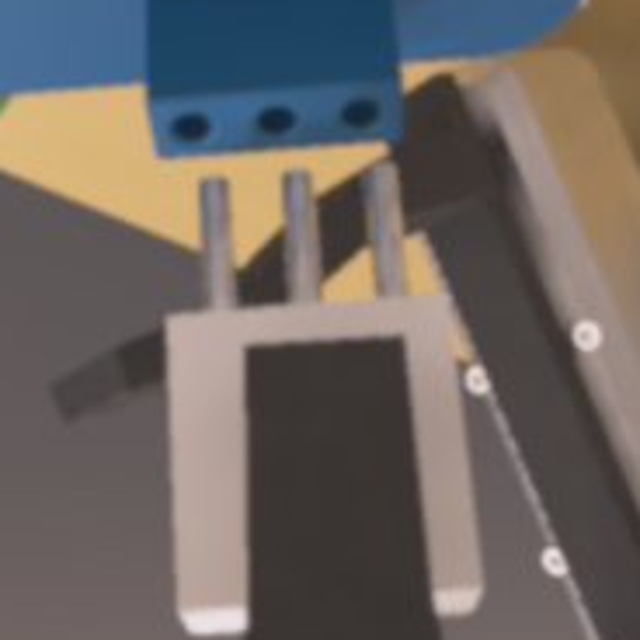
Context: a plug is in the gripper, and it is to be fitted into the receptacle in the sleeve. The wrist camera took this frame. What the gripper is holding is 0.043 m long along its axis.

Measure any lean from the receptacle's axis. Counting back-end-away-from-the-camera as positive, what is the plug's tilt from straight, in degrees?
11 degrees
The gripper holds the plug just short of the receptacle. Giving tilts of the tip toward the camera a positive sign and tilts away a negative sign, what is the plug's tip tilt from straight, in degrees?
+11°
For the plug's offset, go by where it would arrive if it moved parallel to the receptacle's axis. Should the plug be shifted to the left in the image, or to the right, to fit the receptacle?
It should be shifted to the left.
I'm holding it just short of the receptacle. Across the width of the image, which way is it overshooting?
To the right.
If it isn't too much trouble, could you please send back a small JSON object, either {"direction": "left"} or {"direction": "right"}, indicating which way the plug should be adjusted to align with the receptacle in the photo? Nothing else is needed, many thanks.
{"direction": "left"}
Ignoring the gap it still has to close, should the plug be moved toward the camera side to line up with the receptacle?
Yes
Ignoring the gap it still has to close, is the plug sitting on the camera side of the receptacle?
No
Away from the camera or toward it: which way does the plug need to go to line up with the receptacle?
toward
